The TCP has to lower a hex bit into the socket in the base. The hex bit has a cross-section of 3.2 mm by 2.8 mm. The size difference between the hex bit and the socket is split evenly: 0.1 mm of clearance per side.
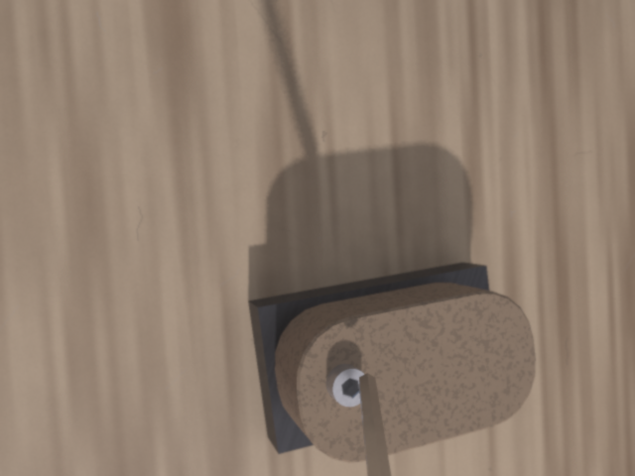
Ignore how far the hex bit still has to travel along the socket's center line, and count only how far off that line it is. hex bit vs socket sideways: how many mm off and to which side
1.3 mm, right
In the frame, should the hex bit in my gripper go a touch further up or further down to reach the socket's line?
down
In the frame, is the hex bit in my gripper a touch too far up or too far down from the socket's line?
up
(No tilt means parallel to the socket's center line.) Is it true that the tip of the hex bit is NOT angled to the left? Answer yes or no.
yes
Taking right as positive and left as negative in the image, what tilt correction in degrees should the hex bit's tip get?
-18°
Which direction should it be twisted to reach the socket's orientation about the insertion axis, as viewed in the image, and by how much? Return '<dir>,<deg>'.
counterclockwise,8
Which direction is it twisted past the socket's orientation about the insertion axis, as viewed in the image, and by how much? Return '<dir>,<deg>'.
clockwise,8
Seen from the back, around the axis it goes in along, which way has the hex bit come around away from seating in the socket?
Clockwise
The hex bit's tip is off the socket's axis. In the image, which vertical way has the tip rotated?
Up
